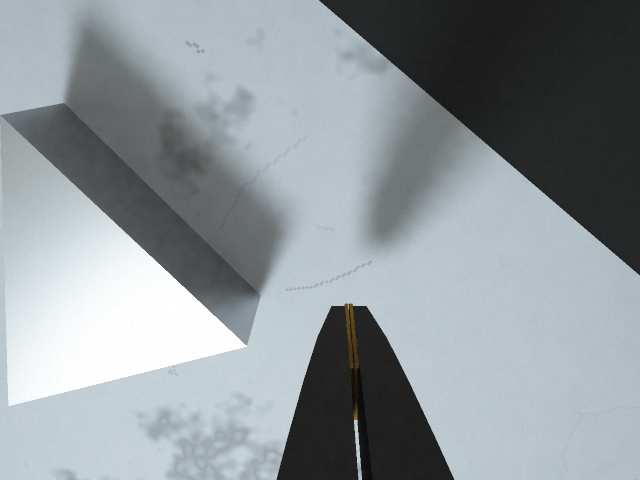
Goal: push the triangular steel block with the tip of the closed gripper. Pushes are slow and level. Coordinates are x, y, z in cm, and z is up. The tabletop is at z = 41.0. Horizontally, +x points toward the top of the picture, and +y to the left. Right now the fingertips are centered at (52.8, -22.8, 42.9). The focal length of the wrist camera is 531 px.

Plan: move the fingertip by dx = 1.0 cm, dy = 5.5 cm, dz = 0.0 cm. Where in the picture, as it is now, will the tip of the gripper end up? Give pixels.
(88, 282)

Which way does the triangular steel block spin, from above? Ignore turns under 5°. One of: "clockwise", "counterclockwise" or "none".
clockwise

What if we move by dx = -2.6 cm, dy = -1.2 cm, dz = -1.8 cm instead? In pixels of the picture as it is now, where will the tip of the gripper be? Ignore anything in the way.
(389, 379)

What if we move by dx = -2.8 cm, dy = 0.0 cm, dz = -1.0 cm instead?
(344, 406)

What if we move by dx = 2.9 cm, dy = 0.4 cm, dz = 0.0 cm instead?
(331, 192)
